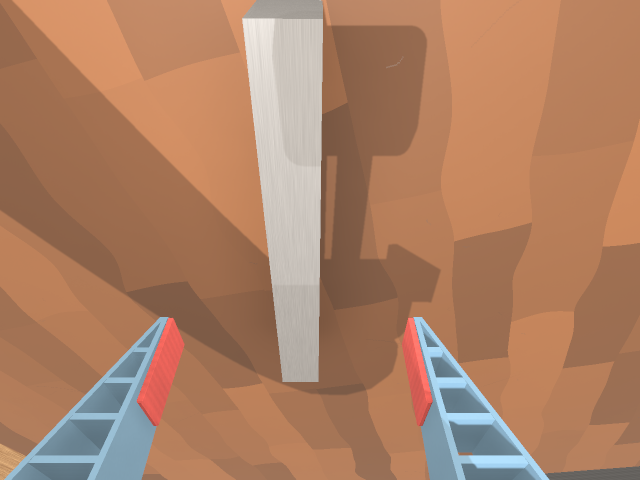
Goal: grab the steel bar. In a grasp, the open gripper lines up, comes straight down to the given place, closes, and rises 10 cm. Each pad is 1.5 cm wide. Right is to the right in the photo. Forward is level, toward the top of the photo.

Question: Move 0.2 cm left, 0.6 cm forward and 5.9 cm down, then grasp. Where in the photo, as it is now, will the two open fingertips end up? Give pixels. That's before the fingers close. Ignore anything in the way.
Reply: (209, 212) and (379, 211)

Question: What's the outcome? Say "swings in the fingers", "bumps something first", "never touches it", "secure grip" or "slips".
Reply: secure grip

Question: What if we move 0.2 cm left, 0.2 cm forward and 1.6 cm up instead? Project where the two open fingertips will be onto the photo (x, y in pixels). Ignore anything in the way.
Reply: (156, 369) and (408, 369)

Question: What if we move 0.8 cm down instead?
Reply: (186, 311) and (400, 311)

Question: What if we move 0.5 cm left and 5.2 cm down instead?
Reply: (201, 232) and (372, 232)

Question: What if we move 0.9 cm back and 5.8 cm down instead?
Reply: (219, 239) and (380, 238)

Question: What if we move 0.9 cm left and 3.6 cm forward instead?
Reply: (112, 252) and (390, 251)

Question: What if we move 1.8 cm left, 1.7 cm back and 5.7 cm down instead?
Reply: (184, 253) and (341, 253)

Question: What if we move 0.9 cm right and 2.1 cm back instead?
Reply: (217, 365) and (420, 364)
